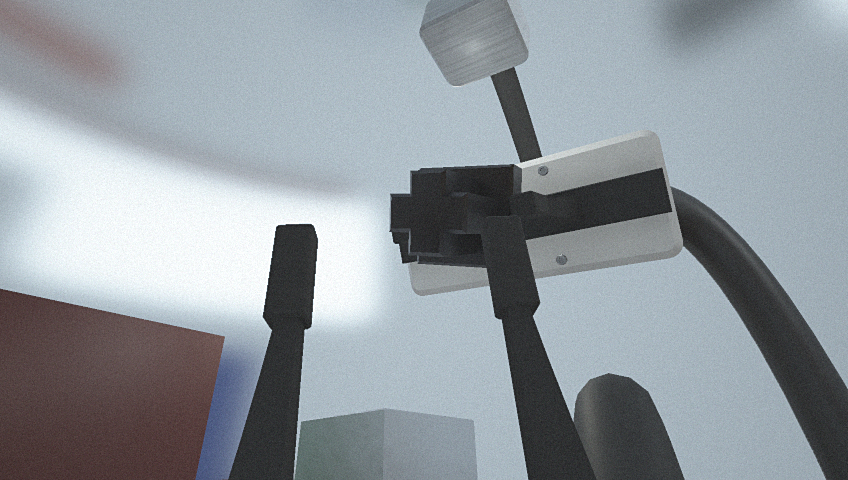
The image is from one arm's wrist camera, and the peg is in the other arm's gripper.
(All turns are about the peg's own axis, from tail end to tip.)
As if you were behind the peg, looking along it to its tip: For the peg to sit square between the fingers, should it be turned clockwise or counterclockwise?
clockwise

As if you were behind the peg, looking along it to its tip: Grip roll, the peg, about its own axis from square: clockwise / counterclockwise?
counterclockwise

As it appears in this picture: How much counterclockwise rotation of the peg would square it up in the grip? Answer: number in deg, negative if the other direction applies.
13

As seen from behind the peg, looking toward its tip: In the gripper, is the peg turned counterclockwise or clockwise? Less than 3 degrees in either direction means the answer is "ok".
counterclockwise
